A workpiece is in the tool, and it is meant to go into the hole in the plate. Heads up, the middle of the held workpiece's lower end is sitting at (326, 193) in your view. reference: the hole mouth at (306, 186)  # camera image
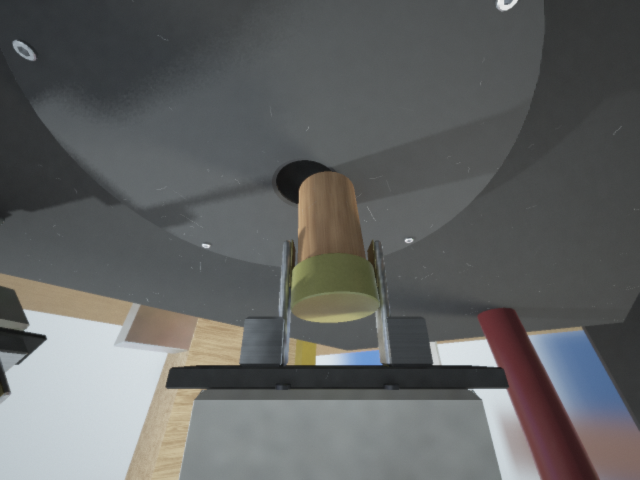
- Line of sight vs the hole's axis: 45°
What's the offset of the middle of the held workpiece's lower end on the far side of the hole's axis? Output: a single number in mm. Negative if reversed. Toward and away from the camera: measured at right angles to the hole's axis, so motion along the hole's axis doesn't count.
3.1
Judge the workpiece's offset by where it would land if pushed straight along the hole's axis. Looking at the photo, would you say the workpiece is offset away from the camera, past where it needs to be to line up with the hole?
Yes
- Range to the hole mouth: 12.8 cm
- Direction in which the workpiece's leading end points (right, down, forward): [-0.04, -0.82, 0.57]
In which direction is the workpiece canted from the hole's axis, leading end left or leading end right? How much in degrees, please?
Left, 3°
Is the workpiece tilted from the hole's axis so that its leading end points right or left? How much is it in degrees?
Left, 3°
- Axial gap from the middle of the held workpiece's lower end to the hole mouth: 1.2 mm
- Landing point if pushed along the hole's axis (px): (326, 192)
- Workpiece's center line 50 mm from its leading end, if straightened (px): (325, 281)
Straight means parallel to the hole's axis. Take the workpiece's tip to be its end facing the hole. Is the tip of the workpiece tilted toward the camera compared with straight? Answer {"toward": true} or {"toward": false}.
{"toward": false}
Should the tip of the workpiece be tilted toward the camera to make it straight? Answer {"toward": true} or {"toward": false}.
{"toward": true}
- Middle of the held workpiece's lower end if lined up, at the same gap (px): (306, 188)
